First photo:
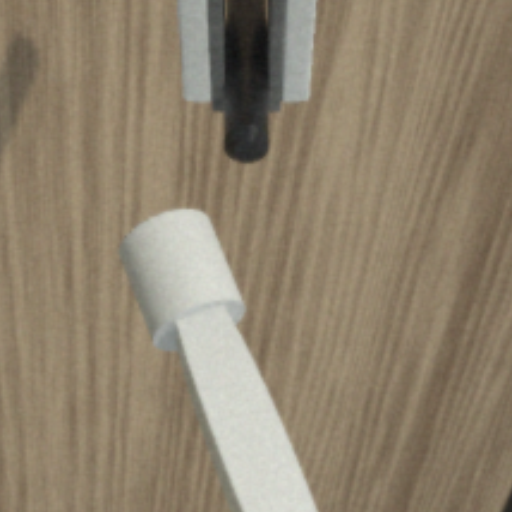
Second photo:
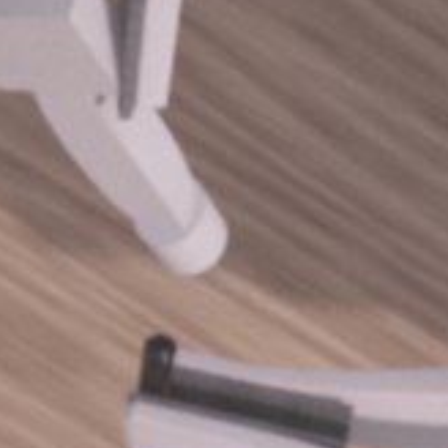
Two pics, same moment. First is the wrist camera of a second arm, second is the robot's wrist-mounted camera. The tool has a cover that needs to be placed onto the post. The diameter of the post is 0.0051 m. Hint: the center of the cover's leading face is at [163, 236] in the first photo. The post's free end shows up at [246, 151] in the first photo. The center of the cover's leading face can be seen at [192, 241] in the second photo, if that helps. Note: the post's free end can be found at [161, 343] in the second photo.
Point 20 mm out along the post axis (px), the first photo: [246, 287]
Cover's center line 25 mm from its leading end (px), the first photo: [251, 457]
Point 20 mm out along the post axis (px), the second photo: [176, 255]
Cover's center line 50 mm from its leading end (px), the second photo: [43, 40]
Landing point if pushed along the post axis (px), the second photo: [181, 299]
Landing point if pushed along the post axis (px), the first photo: [168, 149]
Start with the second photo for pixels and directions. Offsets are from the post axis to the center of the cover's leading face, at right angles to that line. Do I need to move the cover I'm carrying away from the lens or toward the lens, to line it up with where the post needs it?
I need to move it toward the lens.
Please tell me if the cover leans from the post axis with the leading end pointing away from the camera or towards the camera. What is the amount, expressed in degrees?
Away, 19°
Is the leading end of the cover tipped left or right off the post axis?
Right
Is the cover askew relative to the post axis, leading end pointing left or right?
Right
